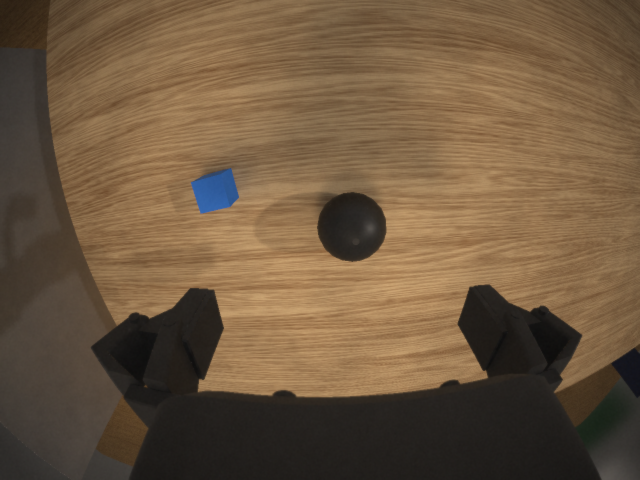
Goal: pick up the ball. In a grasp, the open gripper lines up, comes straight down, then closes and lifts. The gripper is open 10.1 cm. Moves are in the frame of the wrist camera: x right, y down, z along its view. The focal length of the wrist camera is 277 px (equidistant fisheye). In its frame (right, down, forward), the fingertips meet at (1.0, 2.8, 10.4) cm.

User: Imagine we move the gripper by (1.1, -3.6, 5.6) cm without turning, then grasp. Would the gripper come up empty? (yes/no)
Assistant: yes

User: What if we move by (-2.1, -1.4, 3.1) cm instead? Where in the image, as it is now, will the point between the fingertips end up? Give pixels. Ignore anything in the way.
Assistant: (298, 267)

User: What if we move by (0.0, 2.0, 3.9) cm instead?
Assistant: (338, 328)

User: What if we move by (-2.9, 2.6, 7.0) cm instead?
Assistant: (290, 323)

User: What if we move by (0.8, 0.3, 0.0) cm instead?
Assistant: (365, 320)
